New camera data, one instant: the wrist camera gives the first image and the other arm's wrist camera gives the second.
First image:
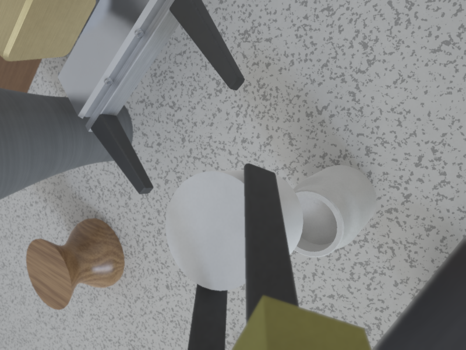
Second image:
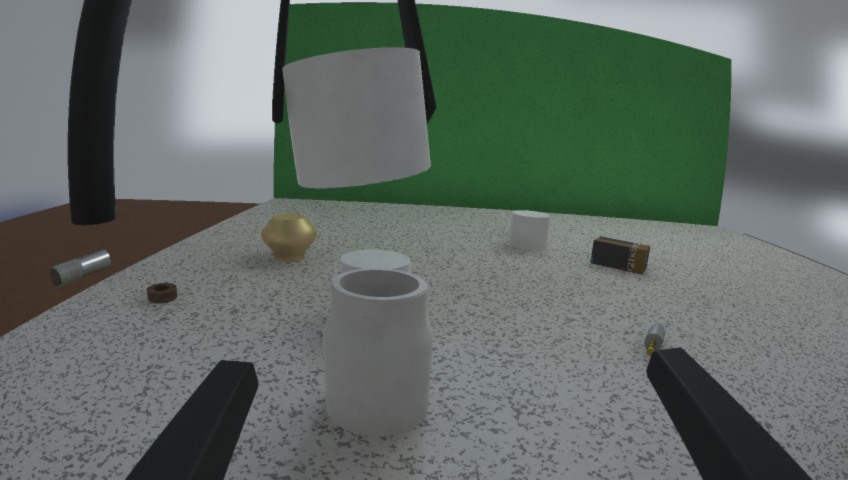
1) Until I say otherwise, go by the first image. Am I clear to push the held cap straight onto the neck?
Not yet. Tilt the held cap's rear end 2.9 degrees left and 9.5 degrees down in the image, pivoting on its leading end. Shift the held cap 7.2 mm right and 12.7 mm down in the image. Then push it straight on.

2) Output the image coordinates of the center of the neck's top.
[308, 224]

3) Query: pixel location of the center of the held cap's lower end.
[256, 217]

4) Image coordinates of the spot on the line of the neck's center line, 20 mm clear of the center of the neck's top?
[290, 238]

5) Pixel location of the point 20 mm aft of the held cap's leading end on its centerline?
[231, 225]

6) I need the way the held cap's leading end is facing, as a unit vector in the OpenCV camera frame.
[0.49, -0.03, 0.87]

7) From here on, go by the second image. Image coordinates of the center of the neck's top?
[379, 282]

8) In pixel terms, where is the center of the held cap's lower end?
[364, 173]

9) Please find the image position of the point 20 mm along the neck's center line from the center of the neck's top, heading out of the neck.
[381, 222]

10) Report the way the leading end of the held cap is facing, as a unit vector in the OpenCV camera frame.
[0.10, 0.95, 0.30]

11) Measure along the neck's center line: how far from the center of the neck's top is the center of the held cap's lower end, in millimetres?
36.4 mm

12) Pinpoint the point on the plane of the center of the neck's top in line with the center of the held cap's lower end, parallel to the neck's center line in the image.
[361, 297]

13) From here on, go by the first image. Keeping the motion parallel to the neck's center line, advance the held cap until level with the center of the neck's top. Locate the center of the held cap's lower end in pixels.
[294, 195]
